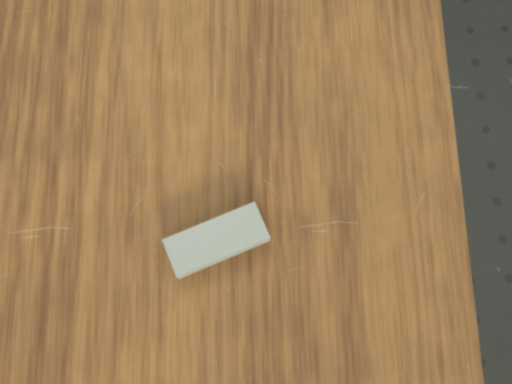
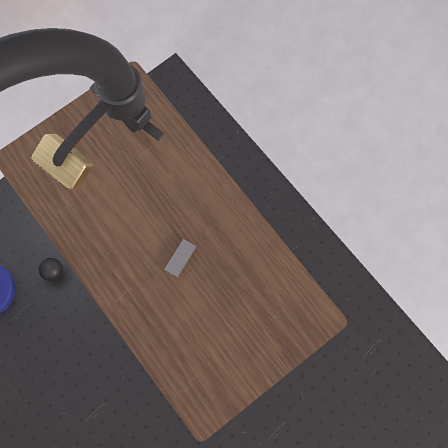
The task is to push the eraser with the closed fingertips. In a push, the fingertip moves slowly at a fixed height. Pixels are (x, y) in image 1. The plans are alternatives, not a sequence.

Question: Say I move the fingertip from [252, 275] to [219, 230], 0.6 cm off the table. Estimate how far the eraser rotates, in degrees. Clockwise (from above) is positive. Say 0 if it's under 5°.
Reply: -32

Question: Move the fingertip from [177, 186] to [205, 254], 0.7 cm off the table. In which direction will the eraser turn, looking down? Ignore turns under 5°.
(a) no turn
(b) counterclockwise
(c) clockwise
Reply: b

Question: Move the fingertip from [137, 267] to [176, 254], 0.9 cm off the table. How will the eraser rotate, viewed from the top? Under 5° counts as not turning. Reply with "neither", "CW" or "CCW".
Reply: neither

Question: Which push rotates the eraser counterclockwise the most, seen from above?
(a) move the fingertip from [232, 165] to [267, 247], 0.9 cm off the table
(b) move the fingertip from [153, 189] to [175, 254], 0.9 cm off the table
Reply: (b)

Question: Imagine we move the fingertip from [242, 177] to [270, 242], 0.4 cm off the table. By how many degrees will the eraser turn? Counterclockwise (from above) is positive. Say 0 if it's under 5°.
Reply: -42

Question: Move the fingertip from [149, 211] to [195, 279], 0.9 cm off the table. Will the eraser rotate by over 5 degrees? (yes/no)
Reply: yes

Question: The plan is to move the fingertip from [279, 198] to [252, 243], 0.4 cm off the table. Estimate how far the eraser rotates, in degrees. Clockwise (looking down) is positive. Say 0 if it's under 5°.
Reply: 15

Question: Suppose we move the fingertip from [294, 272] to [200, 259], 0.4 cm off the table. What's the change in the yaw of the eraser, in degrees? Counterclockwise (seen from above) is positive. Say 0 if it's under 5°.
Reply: -14

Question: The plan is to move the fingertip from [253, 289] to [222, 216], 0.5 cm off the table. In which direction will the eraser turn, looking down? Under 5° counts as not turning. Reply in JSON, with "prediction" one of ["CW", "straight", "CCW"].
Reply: {"prediction": "CCW"}

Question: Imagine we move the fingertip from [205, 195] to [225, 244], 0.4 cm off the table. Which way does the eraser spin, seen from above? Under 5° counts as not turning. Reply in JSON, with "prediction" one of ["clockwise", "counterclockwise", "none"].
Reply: {"prediction": "clockwise"}

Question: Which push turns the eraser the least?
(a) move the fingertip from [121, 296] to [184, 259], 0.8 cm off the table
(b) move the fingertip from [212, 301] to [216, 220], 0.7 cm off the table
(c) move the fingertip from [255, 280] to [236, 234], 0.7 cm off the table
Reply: (a)
